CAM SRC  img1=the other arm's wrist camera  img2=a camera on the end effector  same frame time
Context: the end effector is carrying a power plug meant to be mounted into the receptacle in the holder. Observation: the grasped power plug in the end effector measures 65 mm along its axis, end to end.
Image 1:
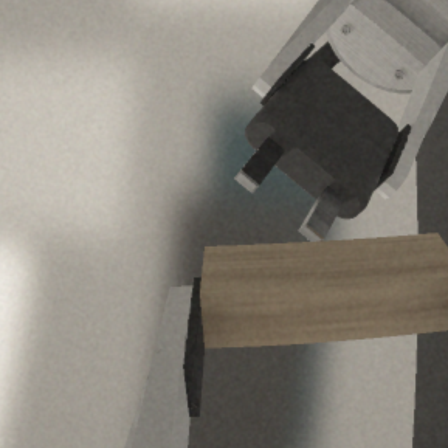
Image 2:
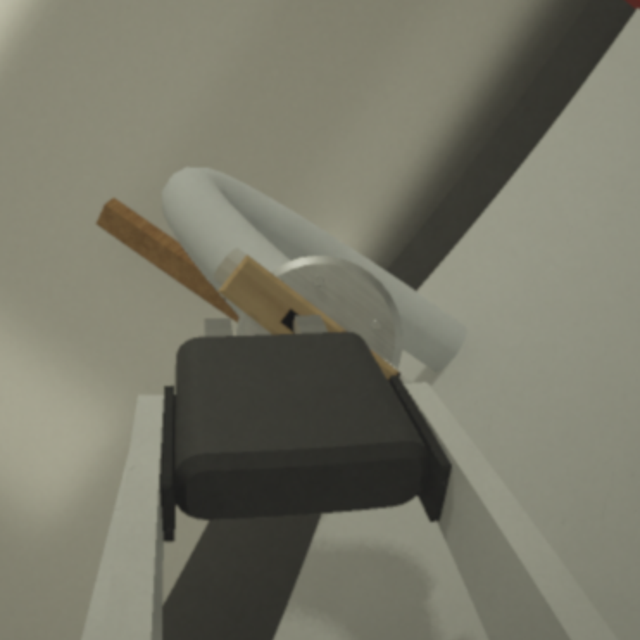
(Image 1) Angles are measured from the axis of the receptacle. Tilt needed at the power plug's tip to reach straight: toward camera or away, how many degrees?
Toward, 7.3°

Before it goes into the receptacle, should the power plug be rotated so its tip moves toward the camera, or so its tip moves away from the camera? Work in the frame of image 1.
It should be rotated so its tip moves toward the camera.

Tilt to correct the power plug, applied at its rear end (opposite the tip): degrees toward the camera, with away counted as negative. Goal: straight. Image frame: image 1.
-7.3°

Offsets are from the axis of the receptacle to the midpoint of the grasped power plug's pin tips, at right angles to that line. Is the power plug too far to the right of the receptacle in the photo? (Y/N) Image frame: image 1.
N

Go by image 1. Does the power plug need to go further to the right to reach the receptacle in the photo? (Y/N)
Y

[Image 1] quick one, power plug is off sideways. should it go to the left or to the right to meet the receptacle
to the right

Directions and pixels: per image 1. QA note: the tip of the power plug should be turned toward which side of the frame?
Right

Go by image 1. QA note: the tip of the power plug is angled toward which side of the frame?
Left

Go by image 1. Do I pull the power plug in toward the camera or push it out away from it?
Push it out away from the camera, 8.9 mm.

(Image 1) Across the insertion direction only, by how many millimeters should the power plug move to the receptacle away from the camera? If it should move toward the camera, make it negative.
+8.9 mm

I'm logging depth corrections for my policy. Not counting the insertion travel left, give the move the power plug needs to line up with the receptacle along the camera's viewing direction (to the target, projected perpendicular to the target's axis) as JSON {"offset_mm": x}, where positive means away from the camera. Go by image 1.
{"offset_mm": 8.9}
